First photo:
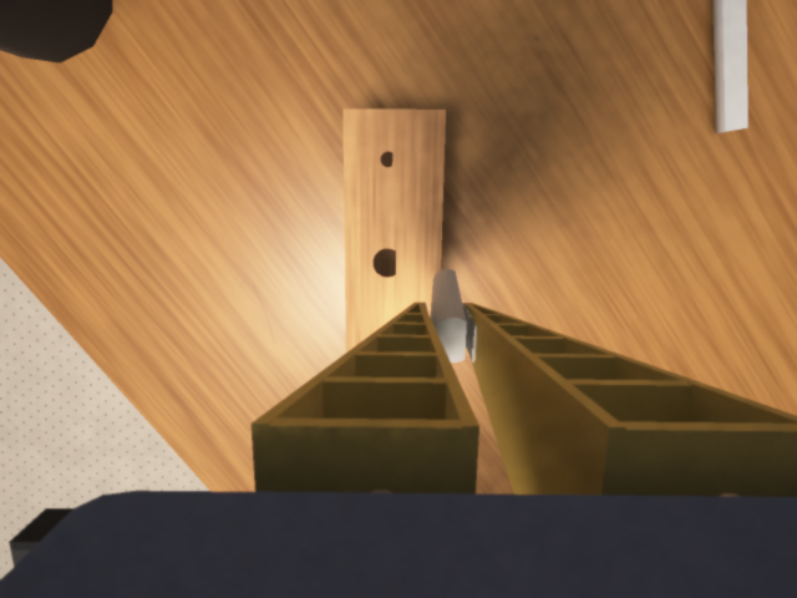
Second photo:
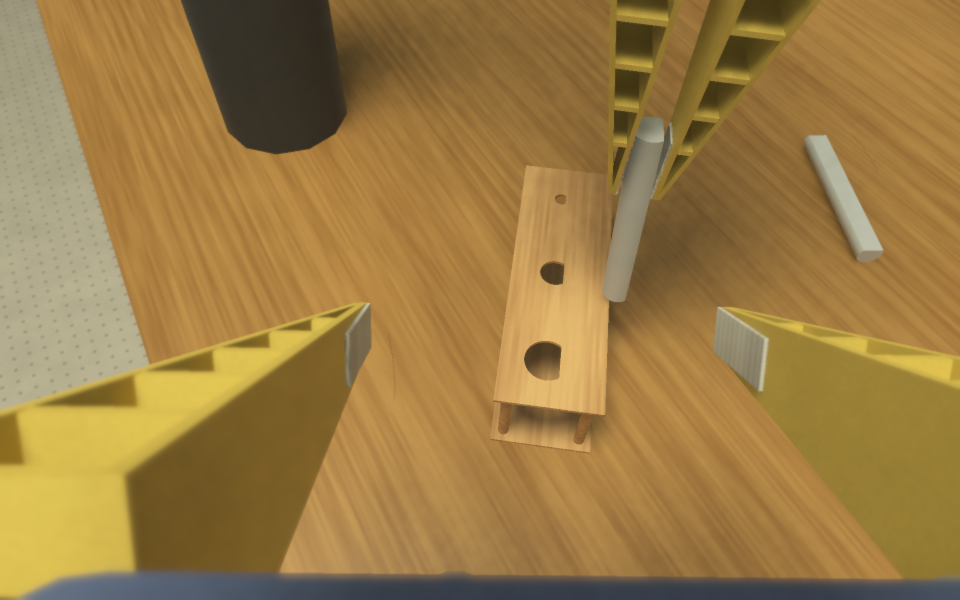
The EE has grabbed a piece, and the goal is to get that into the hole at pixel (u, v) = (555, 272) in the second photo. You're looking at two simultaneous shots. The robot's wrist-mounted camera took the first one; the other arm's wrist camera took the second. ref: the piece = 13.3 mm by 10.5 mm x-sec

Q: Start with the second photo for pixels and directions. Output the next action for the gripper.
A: Swing the piece's back end 3.2° right, pivoting on its leading end. Move the piece 29.3 mm left and 4.1 mm farther from the camera. Then push it straight in.
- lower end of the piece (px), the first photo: [446, 282]
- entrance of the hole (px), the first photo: [387, 263]
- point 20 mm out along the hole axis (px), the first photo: [384, 269]
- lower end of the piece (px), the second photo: [616, 290]
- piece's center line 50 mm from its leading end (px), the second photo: [633, 214]
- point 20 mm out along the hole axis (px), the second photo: [560, 245]
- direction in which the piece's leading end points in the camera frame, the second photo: [0.03, 0.58, 0.81]
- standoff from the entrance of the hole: 3.5 mm
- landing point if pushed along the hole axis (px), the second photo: [615, 294]
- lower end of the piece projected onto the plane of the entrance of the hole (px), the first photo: [446, 281]
